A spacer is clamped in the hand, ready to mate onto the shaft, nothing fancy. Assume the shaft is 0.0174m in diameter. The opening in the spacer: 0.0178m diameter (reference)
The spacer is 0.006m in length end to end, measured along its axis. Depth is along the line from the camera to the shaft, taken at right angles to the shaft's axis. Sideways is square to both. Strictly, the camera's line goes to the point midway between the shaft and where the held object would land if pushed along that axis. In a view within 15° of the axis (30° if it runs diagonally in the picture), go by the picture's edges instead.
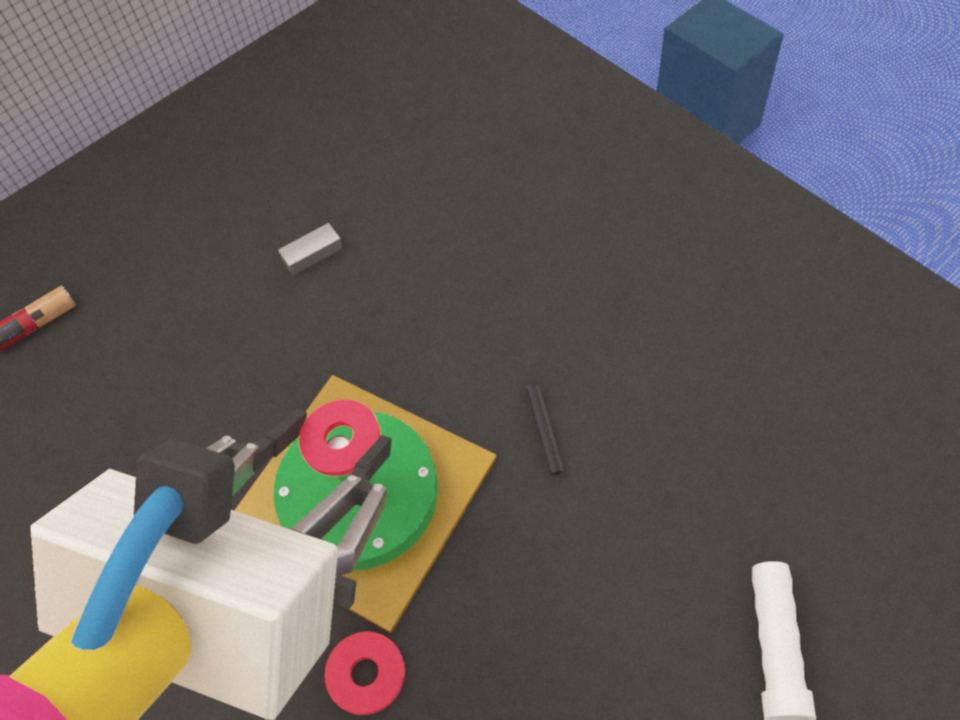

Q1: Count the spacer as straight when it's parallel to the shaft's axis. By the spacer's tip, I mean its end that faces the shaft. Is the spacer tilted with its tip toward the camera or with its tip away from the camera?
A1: It's tilted 3° with its tip toward the camera.
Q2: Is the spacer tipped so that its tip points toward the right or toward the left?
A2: Its tip points toward the right.
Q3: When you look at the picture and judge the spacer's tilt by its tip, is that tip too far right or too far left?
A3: The tip is too far right.
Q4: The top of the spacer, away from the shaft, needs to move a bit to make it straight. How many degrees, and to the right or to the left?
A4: 3° to the right
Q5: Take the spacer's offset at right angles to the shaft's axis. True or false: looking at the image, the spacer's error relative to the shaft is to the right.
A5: True
